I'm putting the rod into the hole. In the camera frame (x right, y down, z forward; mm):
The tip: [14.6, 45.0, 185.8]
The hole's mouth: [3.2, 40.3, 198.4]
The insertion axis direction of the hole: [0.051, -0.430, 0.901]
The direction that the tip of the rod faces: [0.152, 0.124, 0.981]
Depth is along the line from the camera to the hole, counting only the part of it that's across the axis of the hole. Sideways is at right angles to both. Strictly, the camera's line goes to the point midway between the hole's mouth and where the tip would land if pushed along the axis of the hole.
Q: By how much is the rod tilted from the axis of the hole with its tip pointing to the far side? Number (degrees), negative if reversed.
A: 33

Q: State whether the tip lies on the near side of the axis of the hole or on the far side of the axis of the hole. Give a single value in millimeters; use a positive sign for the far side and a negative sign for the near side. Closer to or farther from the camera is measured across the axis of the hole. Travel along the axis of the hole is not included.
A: -1.1

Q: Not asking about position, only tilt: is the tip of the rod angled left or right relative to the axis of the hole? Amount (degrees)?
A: 6 deg right

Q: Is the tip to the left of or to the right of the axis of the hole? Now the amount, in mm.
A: 12.1 mm right
